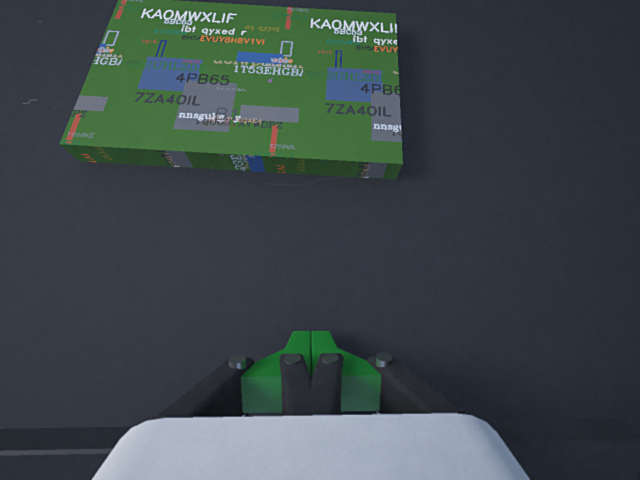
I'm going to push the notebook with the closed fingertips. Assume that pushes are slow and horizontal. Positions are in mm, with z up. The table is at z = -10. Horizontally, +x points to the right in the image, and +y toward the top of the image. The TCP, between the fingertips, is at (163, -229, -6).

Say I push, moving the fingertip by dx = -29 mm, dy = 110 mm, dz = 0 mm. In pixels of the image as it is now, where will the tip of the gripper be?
(251, 96)

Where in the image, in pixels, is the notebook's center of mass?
(248, 82)

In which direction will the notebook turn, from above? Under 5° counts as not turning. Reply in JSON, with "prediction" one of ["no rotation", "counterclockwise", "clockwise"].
{"prediction": "no rotation"}

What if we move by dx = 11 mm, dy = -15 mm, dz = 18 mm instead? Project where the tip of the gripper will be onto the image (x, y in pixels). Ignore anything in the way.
(351, 397)

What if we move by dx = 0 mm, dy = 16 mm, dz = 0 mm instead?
(311, 300)

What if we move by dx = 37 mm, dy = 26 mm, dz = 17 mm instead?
(424, 259)

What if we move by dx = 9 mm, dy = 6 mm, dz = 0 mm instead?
(337, 326)

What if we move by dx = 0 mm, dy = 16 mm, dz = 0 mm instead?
(311, 299)
